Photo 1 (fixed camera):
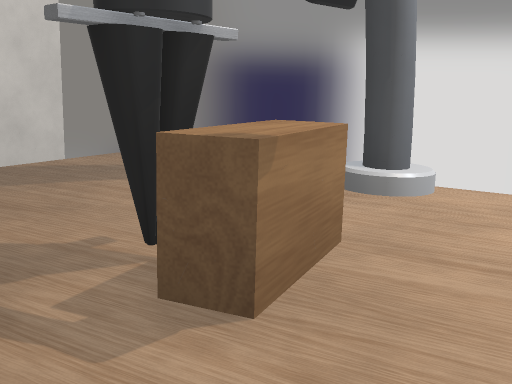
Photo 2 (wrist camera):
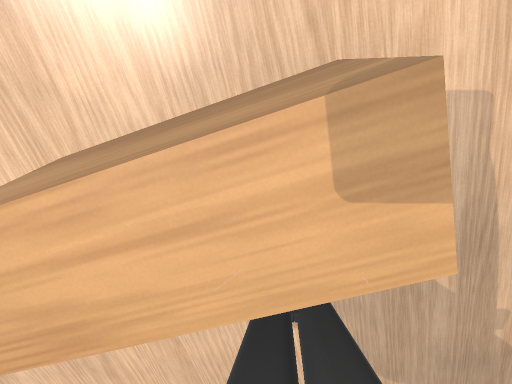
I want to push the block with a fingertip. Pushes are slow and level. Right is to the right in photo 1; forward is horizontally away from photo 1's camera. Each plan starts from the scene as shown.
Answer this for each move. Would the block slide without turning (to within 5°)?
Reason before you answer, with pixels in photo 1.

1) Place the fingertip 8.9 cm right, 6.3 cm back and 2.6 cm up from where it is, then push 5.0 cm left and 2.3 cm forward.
Center of mass: (267, 197)
Path: (352, 232) to (227, 215)
Looking along the push, its line passes 4.1 cm left of the center of mass.
Pushing on the left turns it clockwise.
Answer: No

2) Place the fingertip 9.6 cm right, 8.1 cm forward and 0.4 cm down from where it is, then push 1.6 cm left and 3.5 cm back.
Center of mass: (267, 197)
Path: (322, 218) to (302, 231)
Looking along the push, its line passes 0.1 cm left of the center of mass.
That leaves almost no lever to turn it.
Answer: Yes

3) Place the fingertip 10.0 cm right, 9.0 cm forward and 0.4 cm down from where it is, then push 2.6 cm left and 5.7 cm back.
Center of mass: (267, 197)
Path: (326, 215) to (293, 237)
Looking along the push, its line passes 0.1 cm left of the center of mass.
That leaves almost no lever to turn it.
Answer: Yes
